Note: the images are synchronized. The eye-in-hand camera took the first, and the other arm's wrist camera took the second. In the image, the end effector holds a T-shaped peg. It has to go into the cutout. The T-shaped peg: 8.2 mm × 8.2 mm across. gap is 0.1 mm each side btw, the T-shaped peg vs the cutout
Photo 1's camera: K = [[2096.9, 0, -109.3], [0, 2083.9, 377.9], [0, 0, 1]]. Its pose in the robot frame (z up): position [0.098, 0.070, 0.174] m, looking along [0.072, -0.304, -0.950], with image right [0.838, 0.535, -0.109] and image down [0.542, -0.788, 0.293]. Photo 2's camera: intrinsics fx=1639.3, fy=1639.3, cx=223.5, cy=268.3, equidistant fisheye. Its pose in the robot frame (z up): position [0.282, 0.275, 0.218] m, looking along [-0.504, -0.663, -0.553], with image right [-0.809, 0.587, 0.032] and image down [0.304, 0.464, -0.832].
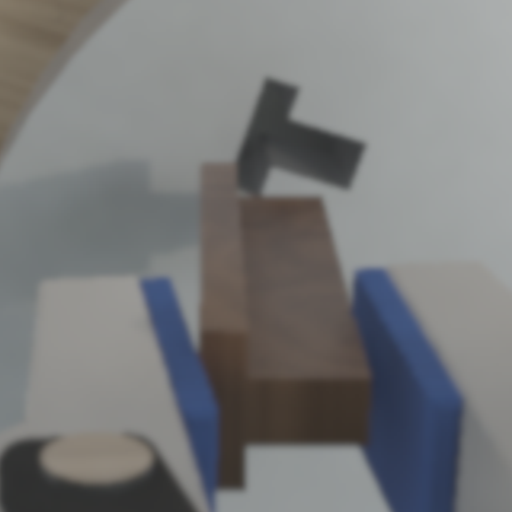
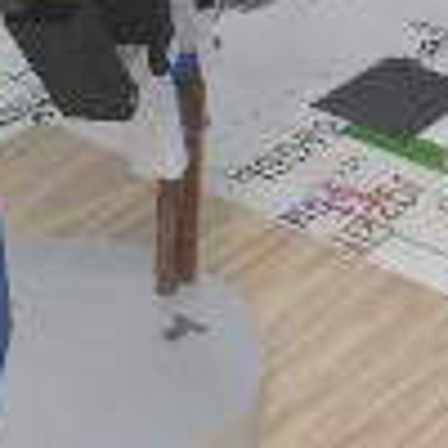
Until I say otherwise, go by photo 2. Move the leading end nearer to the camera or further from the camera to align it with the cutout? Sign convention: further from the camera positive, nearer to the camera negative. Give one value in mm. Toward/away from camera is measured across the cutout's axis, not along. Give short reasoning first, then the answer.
Leading end at (170, 285), cutout at (179, 329)
Gap along the axis ≈ 8.0 mm
Pushed straight in, it lands at (170, 317)
Its miss has a component of 12.1 px further from the camera
Scale that way ≈ 2.83 px/mm
Offset = 12.1 / 2.83 = 4.3 mm
Final answer: -4.3
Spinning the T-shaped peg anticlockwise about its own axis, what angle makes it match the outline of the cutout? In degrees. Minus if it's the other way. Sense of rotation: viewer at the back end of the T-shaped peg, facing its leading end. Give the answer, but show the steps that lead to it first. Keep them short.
Across its leading end, its midline runs from (151, 281) to (189, 290)
Matched to the cutout, that would run from (155, 278) to (186, 293)
So it's rolled about 19° anticlockwise
Final answer: -19
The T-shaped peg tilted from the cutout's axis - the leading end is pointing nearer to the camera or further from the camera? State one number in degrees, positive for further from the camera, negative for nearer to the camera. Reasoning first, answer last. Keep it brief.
If it were straight, the T-shaped peg would be seen about 56° from end-on
It's seen about 57° from end-on
Its back end leans 57 - 56 = 1° further from the camera, so its leading end points nearer to the camera
Final answer: -1
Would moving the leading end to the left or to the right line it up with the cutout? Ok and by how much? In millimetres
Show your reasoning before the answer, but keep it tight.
Leading end at (170, 285), cutout at (179, 329)
Gap along the axis ≈ 8.0 mm
Pushed straight in, it lands at (170, 317)
Its miss has a component of 9.8 px to the left
Scale that way ≈ 4.87 px/mm
Offset = 9.8 / 4.87 = 2.0 mm
Final answer: Right, 2.0 mm
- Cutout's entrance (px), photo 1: (301, 149)
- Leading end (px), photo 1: (260, 220)
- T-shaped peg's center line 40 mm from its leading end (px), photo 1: (280, 385)
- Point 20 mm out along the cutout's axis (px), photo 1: (326, 209)
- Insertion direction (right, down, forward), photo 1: [0.11, -0.29, 0.95]
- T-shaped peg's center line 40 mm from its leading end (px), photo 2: (178, 109)
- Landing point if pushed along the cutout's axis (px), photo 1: (254, 196)
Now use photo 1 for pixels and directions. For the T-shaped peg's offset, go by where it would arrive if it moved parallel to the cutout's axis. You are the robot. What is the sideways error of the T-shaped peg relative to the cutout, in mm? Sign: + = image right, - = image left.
-3.2 mm
